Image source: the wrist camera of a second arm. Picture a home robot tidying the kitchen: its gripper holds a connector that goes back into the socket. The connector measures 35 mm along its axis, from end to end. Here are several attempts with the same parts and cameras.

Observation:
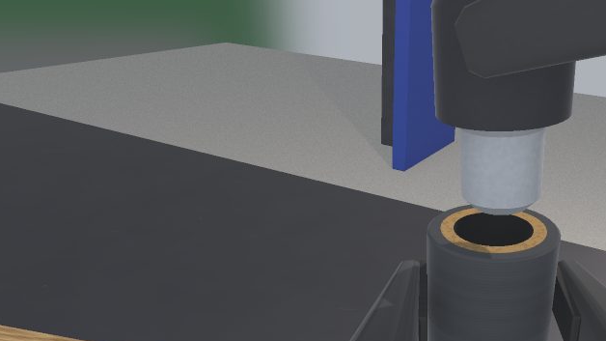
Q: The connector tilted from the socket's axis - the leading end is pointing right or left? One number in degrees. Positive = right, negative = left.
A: 2
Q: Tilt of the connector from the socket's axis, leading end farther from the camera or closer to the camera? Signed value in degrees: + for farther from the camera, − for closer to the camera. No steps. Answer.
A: 1
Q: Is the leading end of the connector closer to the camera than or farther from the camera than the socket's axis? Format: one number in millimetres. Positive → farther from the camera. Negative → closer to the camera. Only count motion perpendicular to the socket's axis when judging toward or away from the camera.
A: -1.4
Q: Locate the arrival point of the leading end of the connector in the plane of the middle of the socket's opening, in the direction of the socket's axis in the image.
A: (498, 232)

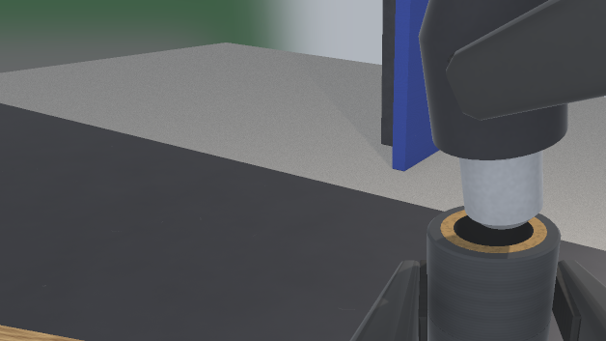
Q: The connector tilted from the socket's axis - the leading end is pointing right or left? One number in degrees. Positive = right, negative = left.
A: 6
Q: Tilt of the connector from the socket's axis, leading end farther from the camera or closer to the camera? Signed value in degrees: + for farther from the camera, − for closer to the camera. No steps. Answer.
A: 8
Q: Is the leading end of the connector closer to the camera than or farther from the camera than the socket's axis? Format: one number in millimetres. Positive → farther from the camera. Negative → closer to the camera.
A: -0.6
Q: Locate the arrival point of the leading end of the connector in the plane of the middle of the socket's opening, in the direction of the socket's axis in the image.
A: (503, 230)

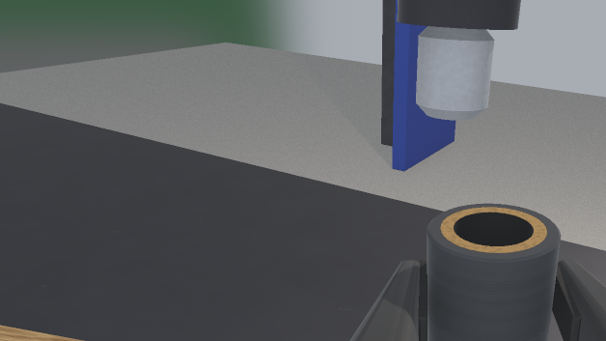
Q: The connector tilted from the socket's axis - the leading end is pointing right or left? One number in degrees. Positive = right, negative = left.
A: -3
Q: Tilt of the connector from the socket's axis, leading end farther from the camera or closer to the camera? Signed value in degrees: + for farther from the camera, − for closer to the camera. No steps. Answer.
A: -3
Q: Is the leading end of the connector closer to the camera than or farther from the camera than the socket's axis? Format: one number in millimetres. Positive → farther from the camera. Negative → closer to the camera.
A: 12.8
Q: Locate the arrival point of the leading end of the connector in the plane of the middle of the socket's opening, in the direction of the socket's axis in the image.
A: (449, 196)

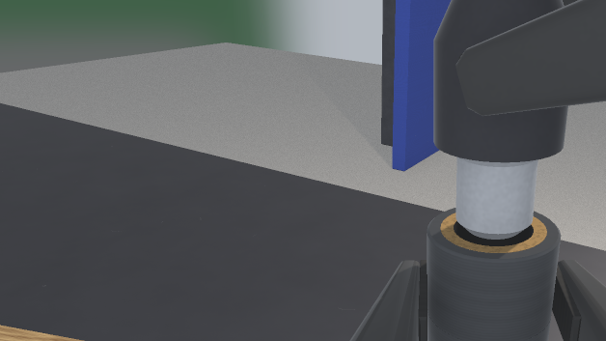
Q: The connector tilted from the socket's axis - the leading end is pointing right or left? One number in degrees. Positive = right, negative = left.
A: 0
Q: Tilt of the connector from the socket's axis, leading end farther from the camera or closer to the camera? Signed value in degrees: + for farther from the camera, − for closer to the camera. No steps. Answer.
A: 0
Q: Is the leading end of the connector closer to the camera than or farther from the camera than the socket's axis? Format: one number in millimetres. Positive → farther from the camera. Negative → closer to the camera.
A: -0.1
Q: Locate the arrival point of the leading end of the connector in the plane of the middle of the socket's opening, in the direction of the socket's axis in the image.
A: (493, 228)

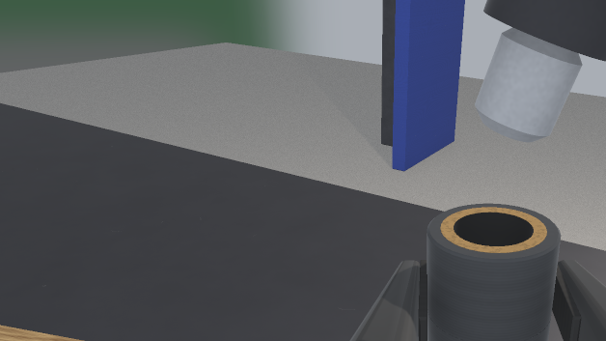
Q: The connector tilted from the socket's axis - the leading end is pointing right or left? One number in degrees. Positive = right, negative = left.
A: -19
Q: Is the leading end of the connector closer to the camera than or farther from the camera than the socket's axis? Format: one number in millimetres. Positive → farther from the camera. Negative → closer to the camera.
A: 2.3
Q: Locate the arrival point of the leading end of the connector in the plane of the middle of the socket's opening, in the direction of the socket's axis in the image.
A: (502, 222)

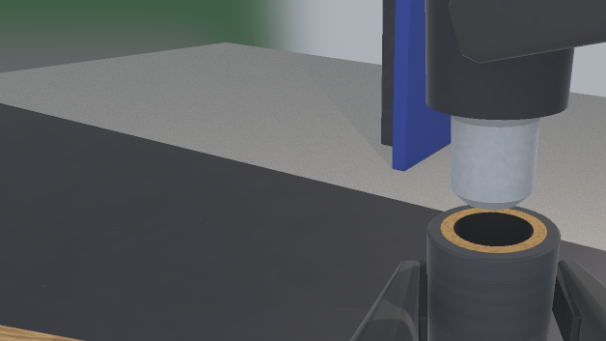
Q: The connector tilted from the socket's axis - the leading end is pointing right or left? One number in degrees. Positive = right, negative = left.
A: 0
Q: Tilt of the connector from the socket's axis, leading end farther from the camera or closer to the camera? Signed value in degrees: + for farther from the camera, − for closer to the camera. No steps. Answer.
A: 0
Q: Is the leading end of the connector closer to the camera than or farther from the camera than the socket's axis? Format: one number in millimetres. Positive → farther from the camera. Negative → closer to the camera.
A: -4.4
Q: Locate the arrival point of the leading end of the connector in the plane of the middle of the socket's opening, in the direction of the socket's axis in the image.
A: (489, 240)

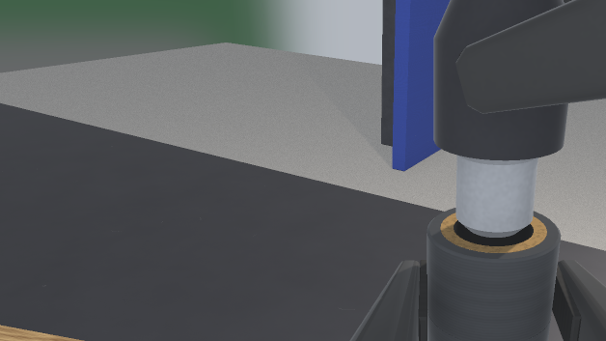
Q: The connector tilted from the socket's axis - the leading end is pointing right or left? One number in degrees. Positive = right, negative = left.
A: 0
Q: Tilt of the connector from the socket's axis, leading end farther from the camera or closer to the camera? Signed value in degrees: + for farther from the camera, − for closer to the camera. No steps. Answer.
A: 0
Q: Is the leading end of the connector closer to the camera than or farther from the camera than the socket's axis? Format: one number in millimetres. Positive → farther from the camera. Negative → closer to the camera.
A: 0.0
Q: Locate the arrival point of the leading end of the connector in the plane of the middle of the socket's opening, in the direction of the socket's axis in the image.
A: (493, 228)

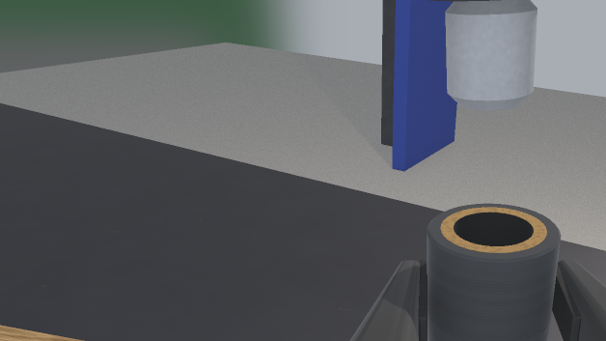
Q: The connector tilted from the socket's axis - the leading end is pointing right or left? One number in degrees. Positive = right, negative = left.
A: 2
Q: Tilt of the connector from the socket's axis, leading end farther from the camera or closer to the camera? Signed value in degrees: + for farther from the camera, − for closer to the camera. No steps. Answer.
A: 1
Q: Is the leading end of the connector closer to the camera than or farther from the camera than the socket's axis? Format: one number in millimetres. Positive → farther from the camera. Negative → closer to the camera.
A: -0.5
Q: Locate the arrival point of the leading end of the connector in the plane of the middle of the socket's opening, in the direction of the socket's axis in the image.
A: (483, 229)
